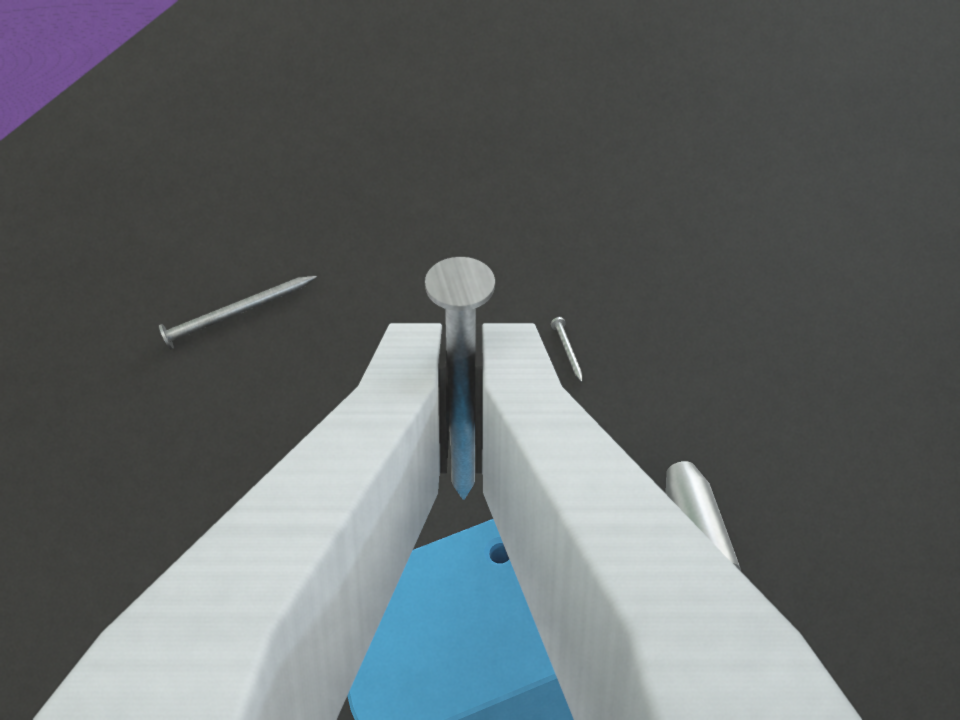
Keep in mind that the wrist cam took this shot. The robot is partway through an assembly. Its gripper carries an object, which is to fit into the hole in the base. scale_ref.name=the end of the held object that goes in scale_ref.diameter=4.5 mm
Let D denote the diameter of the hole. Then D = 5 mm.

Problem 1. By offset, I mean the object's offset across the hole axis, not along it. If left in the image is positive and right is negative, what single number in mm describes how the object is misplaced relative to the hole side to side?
+4.4 mm

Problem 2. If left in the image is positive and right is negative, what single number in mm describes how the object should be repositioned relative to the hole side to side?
-4.4 mm

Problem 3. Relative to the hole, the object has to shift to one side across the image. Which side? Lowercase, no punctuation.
right

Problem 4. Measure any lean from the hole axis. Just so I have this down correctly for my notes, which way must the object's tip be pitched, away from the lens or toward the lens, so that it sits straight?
Toward

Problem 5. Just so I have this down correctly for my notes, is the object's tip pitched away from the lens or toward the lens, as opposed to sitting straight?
Away

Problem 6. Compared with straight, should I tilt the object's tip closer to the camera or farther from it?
Closer to the camera.

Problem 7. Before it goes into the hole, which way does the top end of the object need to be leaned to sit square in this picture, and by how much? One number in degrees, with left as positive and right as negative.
8°

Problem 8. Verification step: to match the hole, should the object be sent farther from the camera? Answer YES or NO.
NO

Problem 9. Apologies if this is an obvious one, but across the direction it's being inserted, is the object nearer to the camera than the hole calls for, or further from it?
further
